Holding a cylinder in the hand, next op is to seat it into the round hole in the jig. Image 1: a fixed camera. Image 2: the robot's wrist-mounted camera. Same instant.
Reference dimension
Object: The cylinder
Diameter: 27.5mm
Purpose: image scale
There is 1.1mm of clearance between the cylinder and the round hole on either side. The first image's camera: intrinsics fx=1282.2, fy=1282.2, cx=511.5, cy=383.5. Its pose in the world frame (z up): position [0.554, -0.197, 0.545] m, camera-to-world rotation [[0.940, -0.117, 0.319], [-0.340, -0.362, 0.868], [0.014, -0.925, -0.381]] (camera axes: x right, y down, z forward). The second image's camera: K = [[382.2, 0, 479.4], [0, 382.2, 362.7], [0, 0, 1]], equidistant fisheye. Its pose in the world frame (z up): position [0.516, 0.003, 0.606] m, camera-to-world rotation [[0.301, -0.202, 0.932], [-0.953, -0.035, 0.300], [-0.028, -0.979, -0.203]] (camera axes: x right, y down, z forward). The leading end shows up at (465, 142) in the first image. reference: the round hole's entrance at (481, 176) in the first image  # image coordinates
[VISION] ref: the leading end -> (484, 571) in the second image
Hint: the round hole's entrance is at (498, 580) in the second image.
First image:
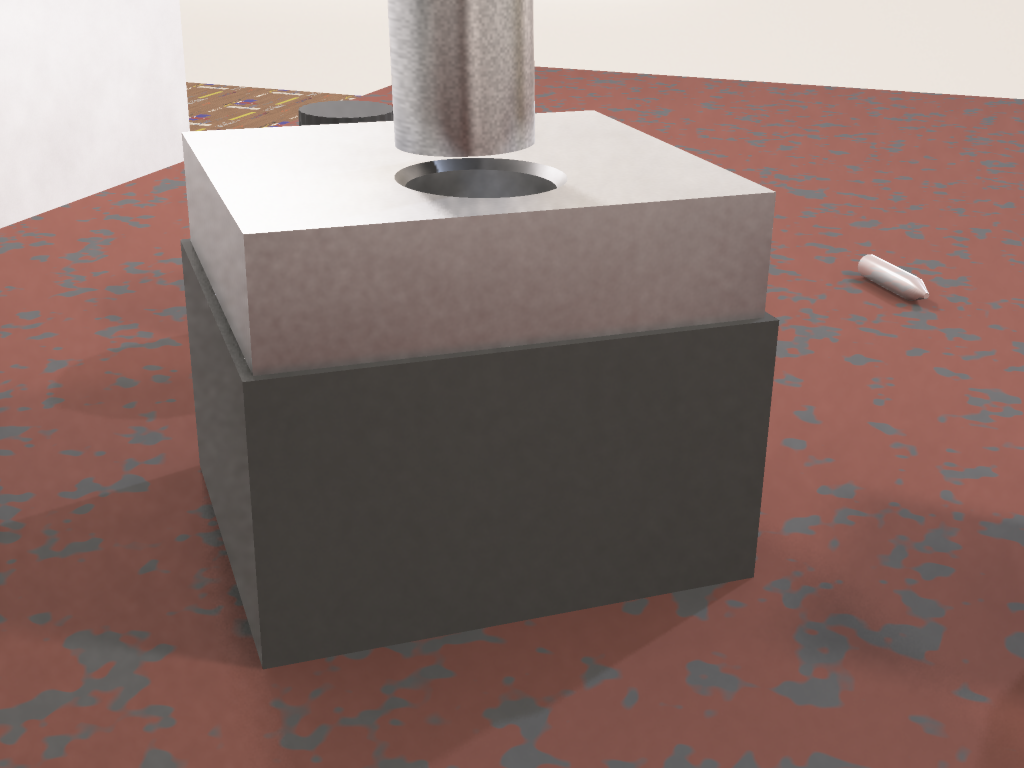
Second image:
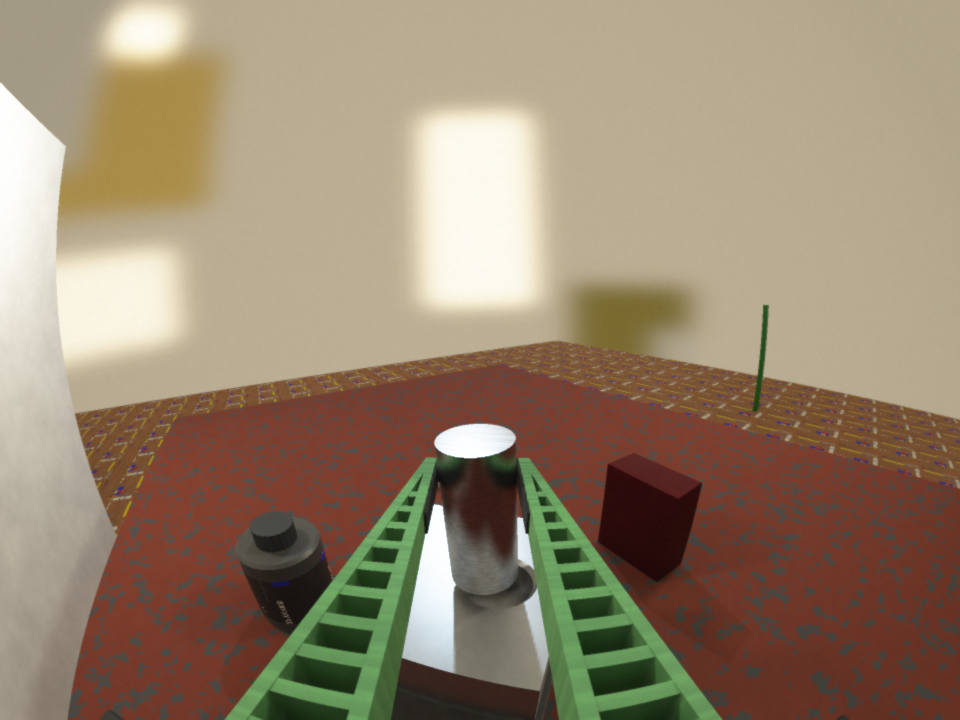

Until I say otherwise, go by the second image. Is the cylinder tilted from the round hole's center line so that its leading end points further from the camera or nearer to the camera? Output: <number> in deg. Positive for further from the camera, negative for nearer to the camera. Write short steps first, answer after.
If it were straight, the cylinder would be seen about 47° from end-on
It's seen about 46° from end-on
Its top leans 47 - 46 = 1° nearer to the camera, so its leading end points further from the camera
Final answer: 1

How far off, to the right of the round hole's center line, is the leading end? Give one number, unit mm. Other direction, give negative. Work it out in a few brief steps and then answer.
Leading end at (484, 571), round hole at (498, 580)
Gap along the axis ≈ 5.7 mm
Pushed straight in, it lands at (485, 580)
Its miss has a component of 13.0 px to the left
Scale that way ≈ 2.39 px/mm
Offset = 13.0 / 2.39 = 5.4 mm
Final answer: -5.4

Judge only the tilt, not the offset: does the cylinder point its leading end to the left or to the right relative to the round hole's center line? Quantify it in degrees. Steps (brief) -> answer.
Leading end at (484, 571)
50 mm back along its center line: (477, 468)
If it were straight, that would be at (481, 467)
The difference has a component of 4.4 px to the left
At about 2.85 px/mm, that's 4.4 / 2.85 = 1.5 mm
Its top leans asin(1.5 / 50) = 2° that way, so its leading end points to the right
Final answer: Right, 2°
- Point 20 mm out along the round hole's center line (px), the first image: (481, 71)
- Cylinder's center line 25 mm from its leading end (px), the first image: (460, 10)
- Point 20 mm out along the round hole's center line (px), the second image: (497, 545)
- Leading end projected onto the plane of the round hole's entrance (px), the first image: (465, 171)

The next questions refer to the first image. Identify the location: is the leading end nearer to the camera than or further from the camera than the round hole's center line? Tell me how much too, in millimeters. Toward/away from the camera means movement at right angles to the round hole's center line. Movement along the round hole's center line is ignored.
Further, 4.5 mm

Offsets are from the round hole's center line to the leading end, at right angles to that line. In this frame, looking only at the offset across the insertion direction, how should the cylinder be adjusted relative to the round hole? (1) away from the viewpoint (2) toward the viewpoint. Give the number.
2
